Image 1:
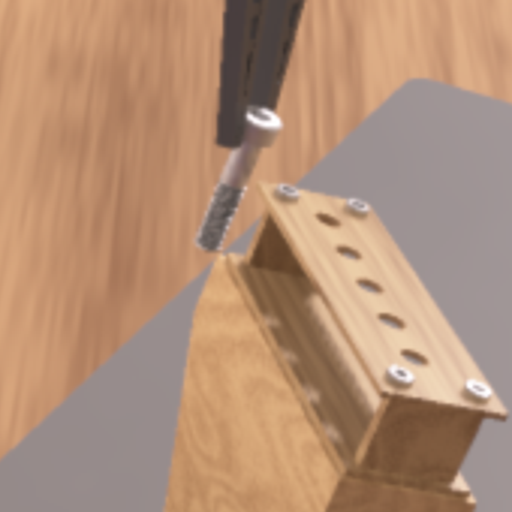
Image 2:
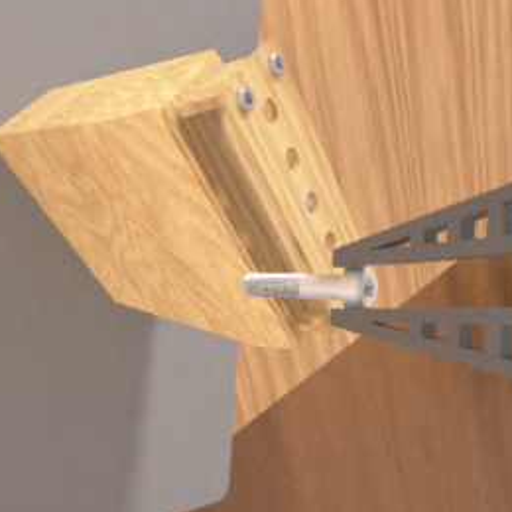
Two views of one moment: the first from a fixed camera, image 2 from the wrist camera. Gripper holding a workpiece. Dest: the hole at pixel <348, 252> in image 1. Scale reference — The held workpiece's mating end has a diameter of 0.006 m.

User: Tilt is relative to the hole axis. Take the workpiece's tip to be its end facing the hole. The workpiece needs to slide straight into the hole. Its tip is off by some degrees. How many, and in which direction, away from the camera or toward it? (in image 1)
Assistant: 2.9 degrees, away from the camera.
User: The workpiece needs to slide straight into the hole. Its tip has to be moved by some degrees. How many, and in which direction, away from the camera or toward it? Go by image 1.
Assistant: 2.9 degrees, toward the camera.
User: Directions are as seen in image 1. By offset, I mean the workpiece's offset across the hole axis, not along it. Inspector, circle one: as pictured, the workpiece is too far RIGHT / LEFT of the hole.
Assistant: Left
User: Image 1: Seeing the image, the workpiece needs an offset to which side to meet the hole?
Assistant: The right
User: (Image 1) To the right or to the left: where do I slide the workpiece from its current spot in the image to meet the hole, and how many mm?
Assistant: To the right, 29 mm
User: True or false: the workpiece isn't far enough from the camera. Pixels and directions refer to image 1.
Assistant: True
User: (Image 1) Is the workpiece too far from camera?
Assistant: No
